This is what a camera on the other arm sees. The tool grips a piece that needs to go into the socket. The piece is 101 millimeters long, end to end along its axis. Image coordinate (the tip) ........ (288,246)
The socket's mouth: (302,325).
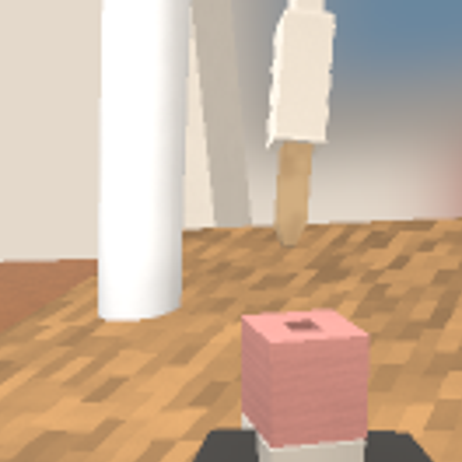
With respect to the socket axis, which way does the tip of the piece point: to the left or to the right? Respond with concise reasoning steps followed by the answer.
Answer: Tip at (288,246)
30 mm back along its center line: (300,74)
If it were straight, that would be at (288,66)
The difference has a component of 12.3 px to the right
At about 5.83 px/mm, that's 12.3 / 5.83 = 2.1 mm
Its rear end leans asin(2.1 / 30) = 4° that way, so its tip points to the left
=> Left
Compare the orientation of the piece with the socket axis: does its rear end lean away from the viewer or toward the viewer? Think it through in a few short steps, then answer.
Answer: If it were straight, the piece would be seen about 80° from end-on
It's seen about 98° from end-on
Its rear end leans 98 - 80 = 18° away from the viewer, so its tip points toward the viewer
=> Away
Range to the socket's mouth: 19.8 cm
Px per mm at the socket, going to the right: 5.8
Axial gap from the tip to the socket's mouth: 12.2 mm
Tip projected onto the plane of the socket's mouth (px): (287,314)
